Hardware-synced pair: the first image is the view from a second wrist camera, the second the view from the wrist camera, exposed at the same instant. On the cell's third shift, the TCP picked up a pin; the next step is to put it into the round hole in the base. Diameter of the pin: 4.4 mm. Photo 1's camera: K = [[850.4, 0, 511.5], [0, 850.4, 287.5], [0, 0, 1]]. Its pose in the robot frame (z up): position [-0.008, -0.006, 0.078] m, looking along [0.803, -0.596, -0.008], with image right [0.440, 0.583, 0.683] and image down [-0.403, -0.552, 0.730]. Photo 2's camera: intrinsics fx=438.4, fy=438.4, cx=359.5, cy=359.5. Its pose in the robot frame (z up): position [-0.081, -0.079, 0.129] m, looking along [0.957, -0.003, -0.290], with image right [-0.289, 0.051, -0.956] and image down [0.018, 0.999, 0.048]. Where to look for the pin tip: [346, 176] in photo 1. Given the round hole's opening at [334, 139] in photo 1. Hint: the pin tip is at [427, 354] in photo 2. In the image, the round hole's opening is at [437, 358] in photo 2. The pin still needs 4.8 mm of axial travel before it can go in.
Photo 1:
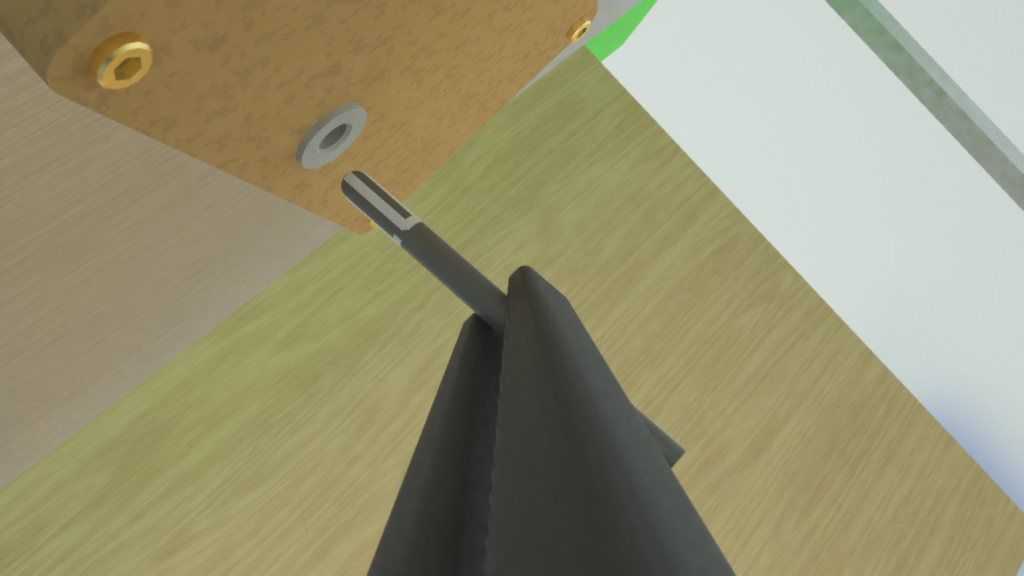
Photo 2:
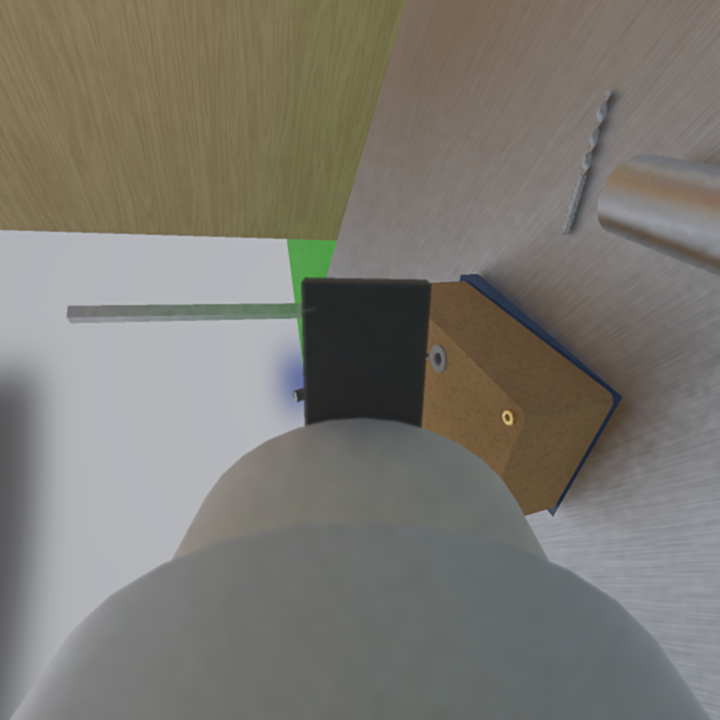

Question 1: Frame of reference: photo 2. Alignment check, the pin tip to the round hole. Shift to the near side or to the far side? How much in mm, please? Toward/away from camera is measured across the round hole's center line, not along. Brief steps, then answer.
Photo 2: leading end at [427, 354], round hole at [437, 358]
Photo 1: leading end at [346, 176], round hole at [334, 139]
Let g be the gap along the axis, d the offset away from photo 2's camera, and s the offset downward in photo 2
s ≈ -2.3 mm
In photo 2 it looks 3.6 mm out along the axis: 0.85 g + 0.52 d = 3.6
In photo 1 it looks -2.3 mm across the axis (right is positive): 0.65 d + 0.76 s = -2.3
Solving: g = 4.8 mm, d = -0.8 mm
Answer: far side, 0.8 mm

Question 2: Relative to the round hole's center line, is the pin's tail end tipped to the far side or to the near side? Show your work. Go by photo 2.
If it were straight, the pin would be seen about 59° from end-on
It's seen about 58° from end-on
Its tail end leans 59 - 58 = 1° to the near side, so its leading end points to the far side
Answer: near side

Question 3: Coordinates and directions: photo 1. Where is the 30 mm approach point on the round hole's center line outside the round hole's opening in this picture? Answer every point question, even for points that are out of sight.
[482, 299]

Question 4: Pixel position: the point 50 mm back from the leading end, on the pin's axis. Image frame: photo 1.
[626, 422]

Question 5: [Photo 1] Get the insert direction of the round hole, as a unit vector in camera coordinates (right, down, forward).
[-0.68, -0.73, 0.11]

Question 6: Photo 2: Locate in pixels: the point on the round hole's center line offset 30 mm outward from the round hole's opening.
[370, 366]

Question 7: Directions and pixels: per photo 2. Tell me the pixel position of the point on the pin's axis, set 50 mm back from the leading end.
[314, 390]

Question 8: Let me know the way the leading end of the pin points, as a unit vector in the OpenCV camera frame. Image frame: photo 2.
[0.88, -0.27, 0.40]

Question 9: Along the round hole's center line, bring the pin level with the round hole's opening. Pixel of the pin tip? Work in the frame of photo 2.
[437, 352]

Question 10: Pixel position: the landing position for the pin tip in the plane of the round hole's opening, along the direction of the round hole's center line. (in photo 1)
[323, 152]

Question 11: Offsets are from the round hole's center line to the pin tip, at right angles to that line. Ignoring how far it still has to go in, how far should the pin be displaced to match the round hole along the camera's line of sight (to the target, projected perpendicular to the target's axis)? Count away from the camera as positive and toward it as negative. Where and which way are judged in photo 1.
-0.8 mm
